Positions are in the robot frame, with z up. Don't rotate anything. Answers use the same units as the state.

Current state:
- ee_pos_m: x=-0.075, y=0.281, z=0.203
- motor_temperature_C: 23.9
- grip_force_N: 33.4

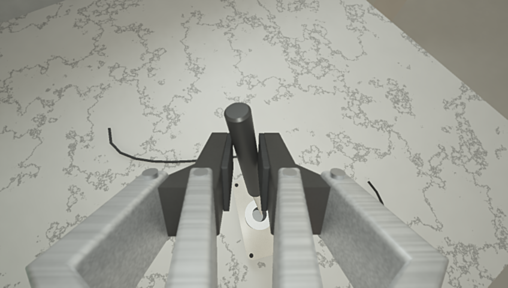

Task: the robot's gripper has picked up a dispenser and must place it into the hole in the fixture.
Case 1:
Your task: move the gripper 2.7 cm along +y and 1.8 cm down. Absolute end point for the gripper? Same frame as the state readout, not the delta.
x=-0.075, y=0.308, z=0.185
